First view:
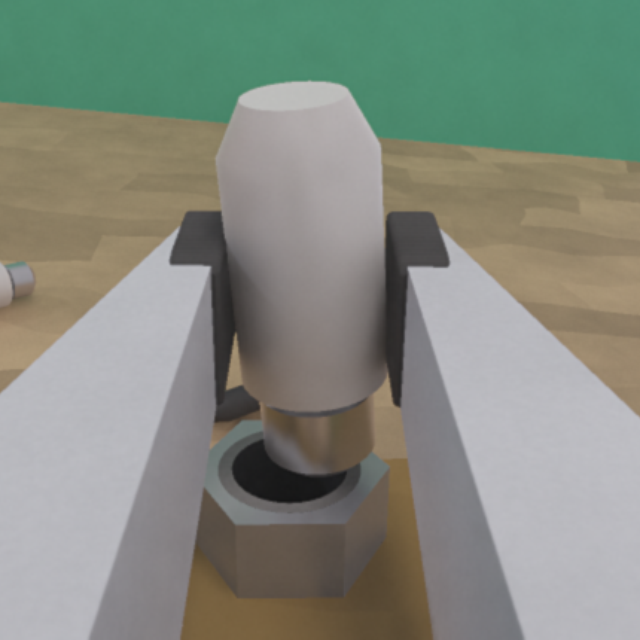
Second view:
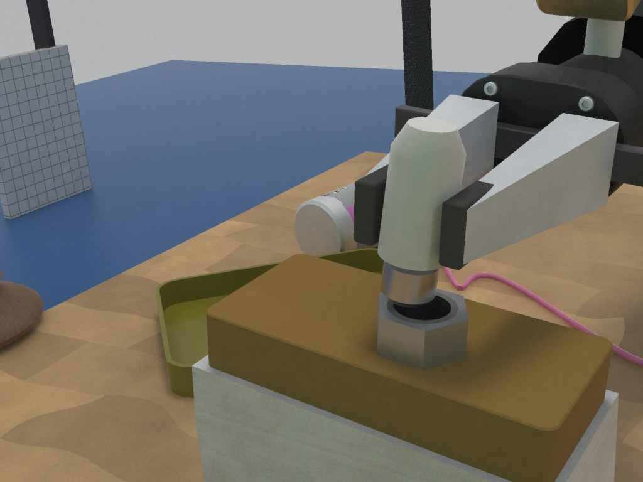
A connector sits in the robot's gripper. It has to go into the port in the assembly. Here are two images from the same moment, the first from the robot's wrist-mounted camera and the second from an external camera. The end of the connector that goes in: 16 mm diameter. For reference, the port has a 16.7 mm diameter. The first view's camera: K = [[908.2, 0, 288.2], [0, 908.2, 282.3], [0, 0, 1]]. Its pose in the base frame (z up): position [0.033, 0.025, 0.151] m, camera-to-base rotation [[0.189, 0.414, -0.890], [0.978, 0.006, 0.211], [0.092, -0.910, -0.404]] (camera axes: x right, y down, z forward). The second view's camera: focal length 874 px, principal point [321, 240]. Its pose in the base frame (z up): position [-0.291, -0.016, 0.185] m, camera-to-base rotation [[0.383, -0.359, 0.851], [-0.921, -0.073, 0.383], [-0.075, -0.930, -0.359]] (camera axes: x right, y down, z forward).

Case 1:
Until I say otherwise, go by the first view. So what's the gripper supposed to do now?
Swing the connector's back end 4 deg right and 2 deg farther from the camera, pivoting on its tip. Shift the connector 5 mm left and 1 mm closer to the camera. Then push it straight in.
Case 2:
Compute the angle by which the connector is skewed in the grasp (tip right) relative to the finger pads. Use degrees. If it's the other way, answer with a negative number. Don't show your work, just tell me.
+4
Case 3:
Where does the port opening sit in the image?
[289, 467]
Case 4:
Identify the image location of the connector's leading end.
[321, 452]
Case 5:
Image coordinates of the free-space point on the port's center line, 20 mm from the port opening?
[289, 344]
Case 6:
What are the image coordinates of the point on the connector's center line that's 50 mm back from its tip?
[294, 114]
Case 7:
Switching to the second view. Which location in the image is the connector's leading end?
[406, 298]
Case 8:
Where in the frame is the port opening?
[422, 306]
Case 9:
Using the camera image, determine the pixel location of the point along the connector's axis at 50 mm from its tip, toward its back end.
[430, 133]
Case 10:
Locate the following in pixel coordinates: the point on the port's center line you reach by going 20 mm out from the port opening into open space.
[425, 243]
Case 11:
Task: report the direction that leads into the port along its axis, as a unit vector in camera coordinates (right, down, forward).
[0.00, 0.91, 0.41]
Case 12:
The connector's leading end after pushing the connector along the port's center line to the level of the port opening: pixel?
[406, 303]
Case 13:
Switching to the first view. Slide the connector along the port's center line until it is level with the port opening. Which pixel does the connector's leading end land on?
[320, 463]
